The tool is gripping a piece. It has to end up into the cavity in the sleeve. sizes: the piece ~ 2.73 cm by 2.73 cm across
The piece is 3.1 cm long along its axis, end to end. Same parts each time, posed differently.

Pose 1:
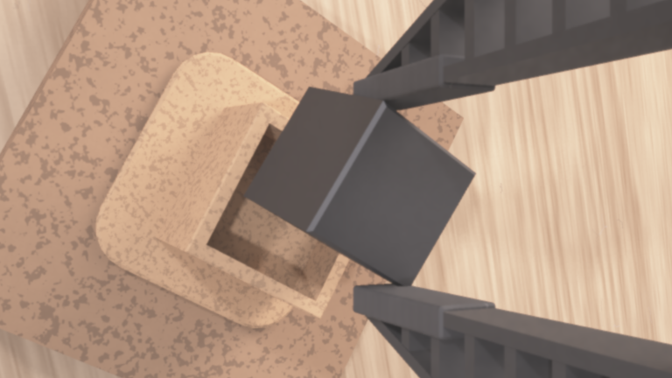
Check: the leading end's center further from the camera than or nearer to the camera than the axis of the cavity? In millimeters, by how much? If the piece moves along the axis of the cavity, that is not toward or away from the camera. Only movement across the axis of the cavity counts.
Further, 3.8 mm
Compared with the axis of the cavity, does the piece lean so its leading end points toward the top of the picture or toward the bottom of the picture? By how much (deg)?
Up, 8 degrees
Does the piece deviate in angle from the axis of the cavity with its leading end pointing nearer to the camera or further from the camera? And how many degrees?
Nearer, 4 degrees
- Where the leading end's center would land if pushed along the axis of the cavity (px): (314, 170)

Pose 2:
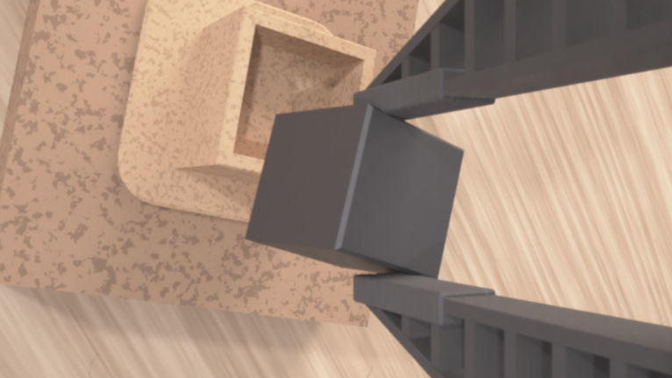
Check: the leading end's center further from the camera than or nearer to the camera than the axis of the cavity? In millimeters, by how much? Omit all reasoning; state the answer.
Nearer, 6.2 mm
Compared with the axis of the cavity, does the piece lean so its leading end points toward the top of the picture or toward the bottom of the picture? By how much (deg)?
Up, 2 degrees
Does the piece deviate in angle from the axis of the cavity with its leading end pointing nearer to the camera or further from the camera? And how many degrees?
Nearer, 8 degrees
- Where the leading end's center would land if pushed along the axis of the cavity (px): (288, 193)

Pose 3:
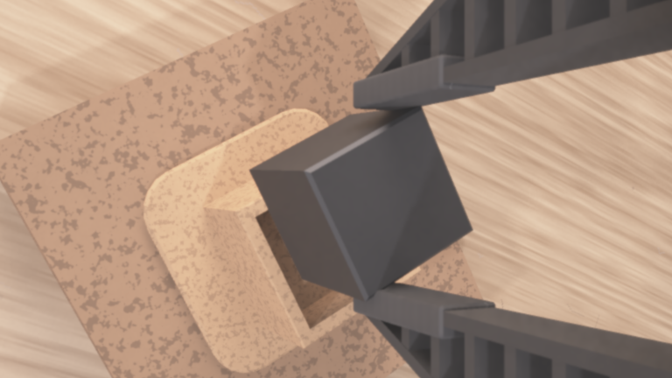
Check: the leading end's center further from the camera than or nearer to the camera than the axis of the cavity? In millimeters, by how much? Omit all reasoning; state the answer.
Nearer, 7.3 mm
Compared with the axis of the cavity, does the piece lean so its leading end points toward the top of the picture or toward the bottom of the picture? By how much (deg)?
Up, 1 degree
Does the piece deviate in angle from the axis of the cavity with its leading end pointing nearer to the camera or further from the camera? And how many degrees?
0 degrees
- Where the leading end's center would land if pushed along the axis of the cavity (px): (311, 195)

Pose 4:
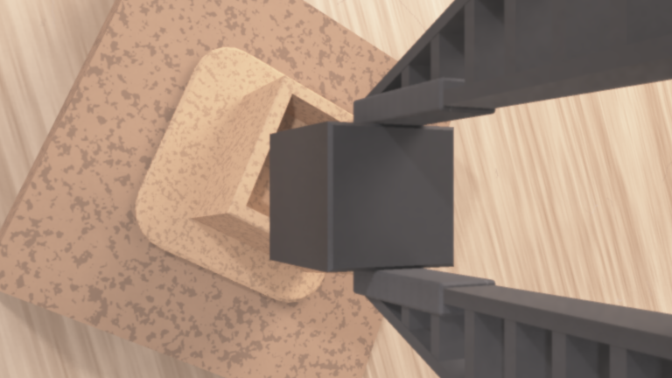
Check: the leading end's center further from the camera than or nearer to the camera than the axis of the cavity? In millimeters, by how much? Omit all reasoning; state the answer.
Nearer, 6.4 mm
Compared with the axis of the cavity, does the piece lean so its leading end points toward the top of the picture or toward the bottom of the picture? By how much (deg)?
Up, 3 degrees
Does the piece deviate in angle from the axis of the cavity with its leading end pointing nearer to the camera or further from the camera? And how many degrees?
Further, 4 degrees
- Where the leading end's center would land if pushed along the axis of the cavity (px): (301, 200)
